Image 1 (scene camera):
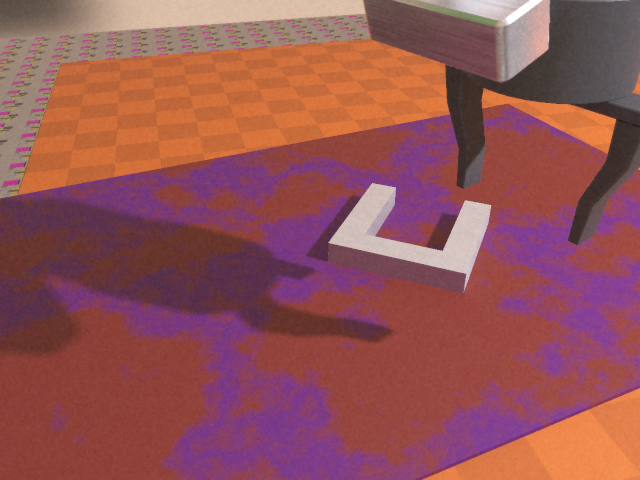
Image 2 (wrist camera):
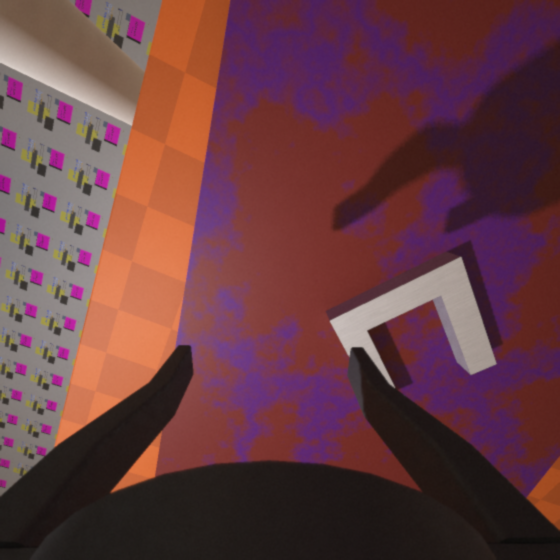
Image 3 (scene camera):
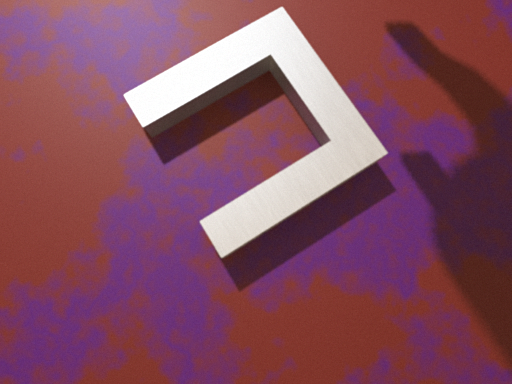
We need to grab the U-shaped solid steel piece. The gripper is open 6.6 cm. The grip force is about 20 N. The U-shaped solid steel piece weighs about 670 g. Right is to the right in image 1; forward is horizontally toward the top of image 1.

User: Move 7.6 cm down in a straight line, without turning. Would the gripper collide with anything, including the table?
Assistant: No
